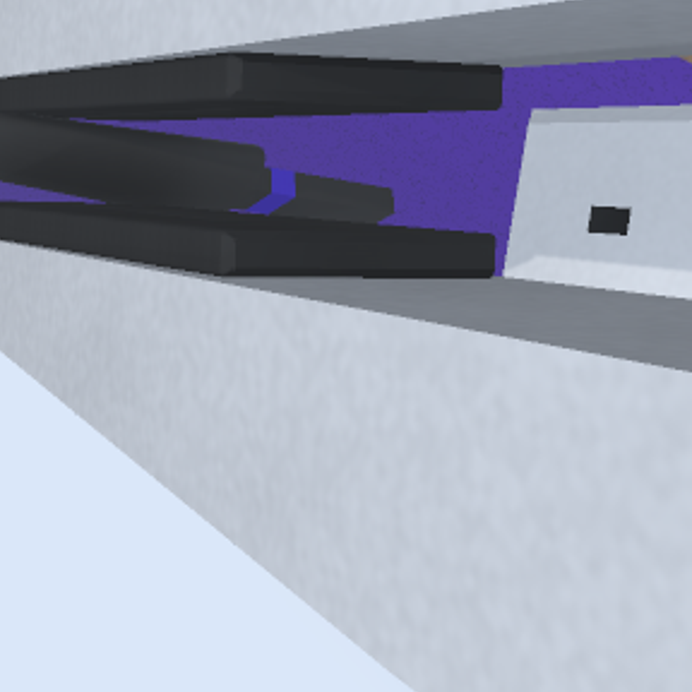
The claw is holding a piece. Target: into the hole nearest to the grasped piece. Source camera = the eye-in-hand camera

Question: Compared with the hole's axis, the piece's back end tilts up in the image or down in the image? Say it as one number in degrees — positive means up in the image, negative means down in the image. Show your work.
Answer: Tip at (379, 209)
20 mm back along its center line: (133, 168)
If it were straight, that would be at (141, 163)
The difference has a component of 6.3 px down in the image
At about 14.11 px/mm, that's 6.3 / 14.11 = 0.4 mm
Its back end leans asin(0.4 / 20) = 1° that way, so its tip points up in the image
Answer: -1
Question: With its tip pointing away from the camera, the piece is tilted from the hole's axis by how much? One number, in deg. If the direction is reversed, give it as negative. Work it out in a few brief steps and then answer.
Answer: If it were straight, the piece would be seen about 54° from end-on
It's seen about 57° from end-on
Its back end leans 57 - 54 = 3° away from the camera, so its tip points toward the camera
Answer: -3
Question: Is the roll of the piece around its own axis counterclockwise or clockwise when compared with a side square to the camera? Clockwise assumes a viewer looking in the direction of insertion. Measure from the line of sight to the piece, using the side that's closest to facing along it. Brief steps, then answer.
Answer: Across its tip, its midline runs from (378, 197) to (380, 221)
Square to the camera, that would run from (381, 196) to (376, 222)
So it's rolled about 25° counterclockwise
Answer: Counterclockwise
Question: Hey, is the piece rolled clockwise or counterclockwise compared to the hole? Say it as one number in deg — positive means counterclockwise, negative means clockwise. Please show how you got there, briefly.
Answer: Across its tip, its midline runs from (378, 197) to (380, 221)
Matched to the hole, that would run from (381, 196) to (377, 222)
So it's rolled about 22° counterclockwise
Answer: 22
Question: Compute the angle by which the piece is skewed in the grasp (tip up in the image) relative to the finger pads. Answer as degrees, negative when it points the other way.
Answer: -7
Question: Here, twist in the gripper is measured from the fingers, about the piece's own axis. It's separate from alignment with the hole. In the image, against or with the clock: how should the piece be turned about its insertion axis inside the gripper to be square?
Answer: with the clock
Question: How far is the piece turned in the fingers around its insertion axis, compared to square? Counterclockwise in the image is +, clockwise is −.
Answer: 22°
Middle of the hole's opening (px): (608, 220)
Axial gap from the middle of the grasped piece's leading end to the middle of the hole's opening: 21.1 mm
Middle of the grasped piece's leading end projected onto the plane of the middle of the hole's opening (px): (604, 253)
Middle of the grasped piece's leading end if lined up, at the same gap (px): (384, 175)
